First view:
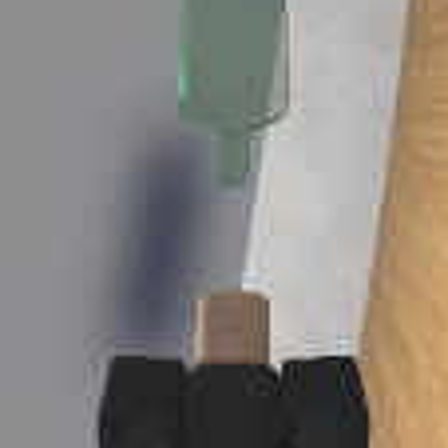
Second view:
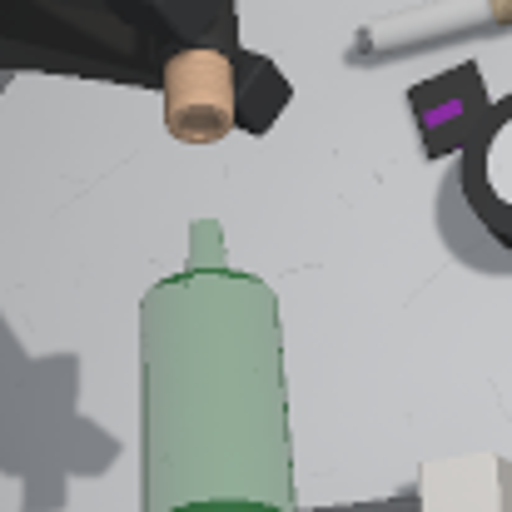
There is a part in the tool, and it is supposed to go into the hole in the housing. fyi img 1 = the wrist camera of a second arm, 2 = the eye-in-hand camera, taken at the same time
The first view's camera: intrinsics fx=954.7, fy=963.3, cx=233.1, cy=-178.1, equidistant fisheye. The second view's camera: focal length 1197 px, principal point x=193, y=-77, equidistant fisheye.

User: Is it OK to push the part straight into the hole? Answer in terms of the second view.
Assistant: Yes. It's lined up and straight, so guide it straight in.
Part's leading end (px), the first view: x=233, y=182
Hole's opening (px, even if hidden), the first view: x=233, y=298
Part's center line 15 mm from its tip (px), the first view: x=233, y=85
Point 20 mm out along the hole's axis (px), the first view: x=233, y=158
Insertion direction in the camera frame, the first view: [0.00, 0.73, -0.68]
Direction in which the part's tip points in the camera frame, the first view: [0.00, 0.73, -0.68]
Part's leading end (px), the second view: x=205, y=227
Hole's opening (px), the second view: x=200, y=124
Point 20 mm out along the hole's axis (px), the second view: x=206, y=250
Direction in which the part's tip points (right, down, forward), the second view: [-0.03, -0.64, 0.76]
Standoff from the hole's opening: 16.5 mm
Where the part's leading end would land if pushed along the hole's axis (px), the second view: x=200, y=124
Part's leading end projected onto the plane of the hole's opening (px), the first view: x=233, y=298
